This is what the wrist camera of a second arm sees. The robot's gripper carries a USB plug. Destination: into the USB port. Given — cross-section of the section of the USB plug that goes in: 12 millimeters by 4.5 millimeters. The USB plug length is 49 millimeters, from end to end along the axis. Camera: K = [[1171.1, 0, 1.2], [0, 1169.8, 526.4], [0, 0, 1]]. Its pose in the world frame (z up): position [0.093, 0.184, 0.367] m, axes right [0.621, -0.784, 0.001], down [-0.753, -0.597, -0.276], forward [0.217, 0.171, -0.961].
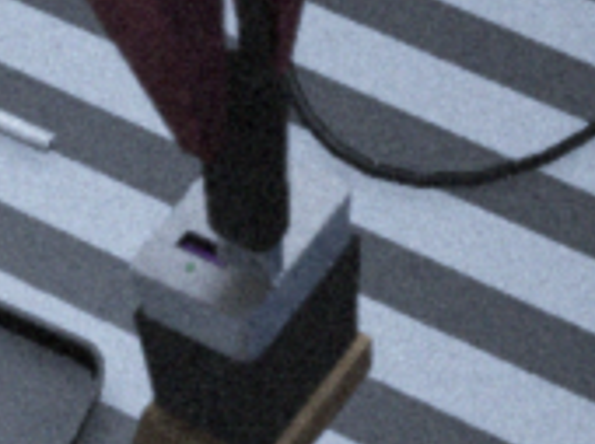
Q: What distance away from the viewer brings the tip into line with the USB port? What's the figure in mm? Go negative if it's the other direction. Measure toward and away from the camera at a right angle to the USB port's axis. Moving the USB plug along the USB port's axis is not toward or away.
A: 9.4
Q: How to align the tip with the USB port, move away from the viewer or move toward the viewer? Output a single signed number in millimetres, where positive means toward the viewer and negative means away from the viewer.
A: -9.4
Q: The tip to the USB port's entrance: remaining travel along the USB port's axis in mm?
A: 4.4 mm
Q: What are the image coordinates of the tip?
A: (250, 265)
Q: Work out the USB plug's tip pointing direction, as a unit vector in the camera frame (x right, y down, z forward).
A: [0.23, 0.39, 0.89]
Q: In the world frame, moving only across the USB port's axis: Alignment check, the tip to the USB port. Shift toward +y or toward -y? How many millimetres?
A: +y, 11.4 mm
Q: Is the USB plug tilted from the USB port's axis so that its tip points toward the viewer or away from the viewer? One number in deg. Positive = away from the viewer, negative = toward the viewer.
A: 4
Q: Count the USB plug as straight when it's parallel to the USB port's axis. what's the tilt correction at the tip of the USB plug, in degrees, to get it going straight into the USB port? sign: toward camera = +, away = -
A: +4°
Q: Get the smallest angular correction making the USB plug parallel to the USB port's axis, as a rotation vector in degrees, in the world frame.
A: [-4, 2, -1]
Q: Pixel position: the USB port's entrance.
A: (206, 248)
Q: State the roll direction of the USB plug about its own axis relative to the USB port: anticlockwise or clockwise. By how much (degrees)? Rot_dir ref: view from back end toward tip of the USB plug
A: Clockwise, 2 deg
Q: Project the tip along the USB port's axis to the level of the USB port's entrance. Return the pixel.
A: (252, 280)
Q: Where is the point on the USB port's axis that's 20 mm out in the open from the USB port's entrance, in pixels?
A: (194, 175)
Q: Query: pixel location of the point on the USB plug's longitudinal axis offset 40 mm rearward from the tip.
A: (241, 113)
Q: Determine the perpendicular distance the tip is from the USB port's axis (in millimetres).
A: 12.2 mm
